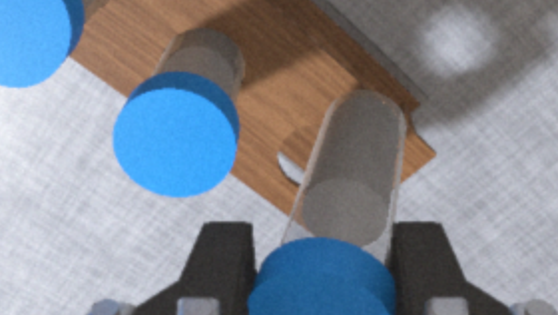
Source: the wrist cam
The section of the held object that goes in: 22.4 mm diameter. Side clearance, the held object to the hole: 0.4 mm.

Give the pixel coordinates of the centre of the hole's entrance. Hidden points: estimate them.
(317,159)
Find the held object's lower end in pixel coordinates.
(365,125)
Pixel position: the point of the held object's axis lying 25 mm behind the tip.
(354,174)
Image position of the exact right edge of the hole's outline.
(357,156)
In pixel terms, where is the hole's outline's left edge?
(278,162)
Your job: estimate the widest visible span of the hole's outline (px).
79
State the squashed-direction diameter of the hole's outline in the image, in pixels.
67
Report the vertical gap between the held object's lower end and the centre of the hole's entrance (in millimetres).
4.9
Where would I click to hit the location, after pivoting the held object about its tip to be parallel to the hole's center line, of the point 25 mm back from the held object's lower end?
(372,174)
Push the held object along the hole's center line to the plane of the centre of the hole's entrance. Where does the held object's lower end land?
(364,117)
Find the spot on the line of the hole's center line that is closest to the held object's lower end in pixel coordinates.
(317,168)
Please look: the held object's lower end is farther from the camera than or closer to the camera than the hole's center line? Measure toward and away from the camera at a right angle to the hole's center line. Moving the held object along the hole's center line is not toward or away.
closer
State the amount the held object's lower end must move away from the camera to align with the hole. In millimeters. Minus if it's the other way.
12.8
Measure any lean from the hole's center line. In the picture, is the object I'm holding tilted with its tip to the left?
No
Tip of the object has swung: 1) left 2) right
2
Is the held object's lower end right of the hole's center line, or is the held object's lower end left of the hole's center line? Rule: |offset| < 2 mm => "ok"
right
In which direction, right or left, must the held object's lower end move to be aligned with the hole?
left
